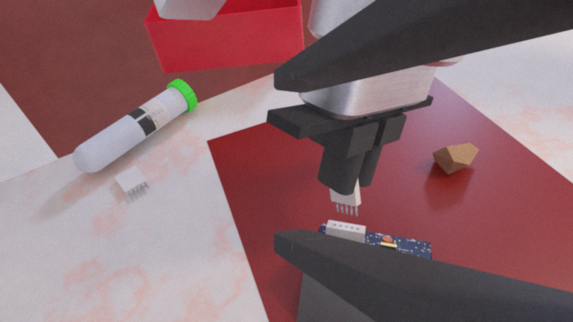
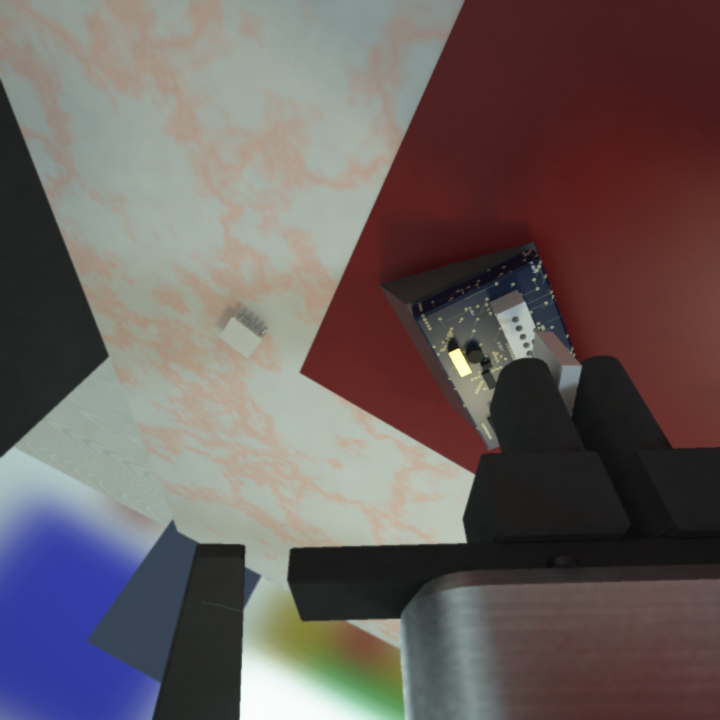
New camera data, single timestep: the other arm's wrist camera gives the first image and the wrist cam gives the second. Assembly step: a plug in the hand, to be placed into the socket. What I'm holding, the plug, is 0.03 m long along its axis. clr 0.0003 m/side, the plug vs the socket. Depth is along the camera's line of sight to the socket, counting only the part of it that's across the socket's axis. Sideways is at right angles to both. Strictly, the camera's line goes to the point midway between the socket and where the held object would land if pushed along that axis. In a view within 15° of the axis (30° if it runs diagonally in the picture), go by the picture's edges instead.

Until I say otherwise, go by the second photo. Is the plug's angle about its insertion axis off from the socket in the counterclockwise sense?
No.

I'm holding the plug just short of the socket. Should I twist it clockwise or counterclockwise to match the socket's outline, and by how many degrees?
Counterclockwise, 28 degrees.

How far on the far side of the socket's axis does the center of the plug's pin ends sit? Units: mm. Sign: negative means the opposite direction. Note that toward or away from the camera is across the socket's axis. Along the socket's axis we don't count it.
0

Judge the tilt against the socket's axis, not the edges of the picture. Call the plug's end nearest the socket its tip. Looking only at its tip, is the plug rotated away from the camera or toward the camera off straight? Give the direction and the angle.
Away from the camera, 12°

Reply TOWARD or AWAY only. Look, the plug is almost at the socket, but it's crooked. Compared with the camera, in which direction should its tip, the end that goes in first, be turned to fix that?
TOWARD

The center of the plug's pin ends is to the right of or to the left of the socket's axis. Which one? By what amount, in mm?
0 mm
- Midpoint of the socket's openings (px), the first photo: (346, 226)
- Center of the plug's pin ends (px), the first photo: (347, 213)
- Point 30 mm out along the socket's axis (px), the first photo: (350, 181)
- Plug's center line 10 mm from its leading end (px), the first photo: (345, 198)
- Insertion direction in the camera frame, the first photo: [-0.03, 0.94, 0.35]
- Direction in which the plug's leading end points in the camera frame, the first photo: [0.16, 0.95, 0.28]
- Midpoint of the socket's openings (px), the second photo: (522, 337)
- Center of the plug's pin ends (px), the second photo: (532, 352)
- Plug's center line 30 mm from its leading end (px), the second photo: (564, 401)
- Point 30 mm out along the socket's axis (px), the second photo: (558, 397)
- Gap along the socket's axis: 9 mm
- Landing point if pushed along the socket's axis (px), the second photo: (522, 336)
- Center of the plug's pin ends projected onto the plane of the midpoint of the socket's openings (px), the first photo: (345, 226)

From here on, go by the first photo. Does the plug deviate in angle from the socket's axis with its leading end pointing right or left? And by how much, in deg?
Right, 12°
